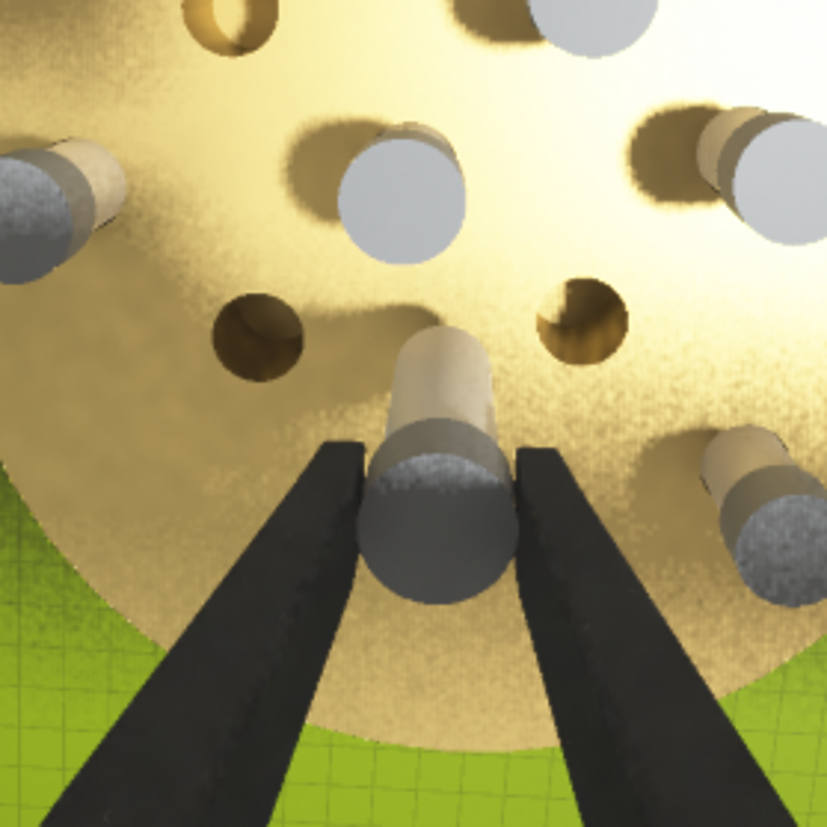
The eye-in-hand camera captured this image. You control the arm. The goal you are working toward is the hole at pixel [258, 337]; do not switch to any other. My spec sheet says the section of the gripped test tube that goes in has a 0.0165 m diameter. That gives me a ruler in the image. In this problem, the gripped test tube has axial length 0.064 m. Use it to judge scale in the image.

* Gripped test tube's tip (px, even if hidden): (443, 369)
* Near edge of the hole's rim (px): (270, 294)
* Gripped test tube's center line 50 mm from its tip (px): (439, 484)
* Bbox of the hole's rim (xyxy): [211, 292, 304, 381]
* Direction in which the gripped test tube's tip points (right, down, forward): [-0.01, -0.20, 0.98]
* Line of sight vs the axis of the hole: 19°
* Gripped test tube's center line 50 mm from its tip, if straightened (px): (439, 484)
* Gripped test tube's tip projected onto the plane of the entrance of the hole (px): (444, 340)

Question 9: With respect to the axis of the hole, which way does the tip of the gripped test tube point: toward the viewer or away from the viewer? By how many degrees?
0°

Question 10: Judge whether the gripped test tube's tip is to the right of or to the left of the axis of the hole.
Right
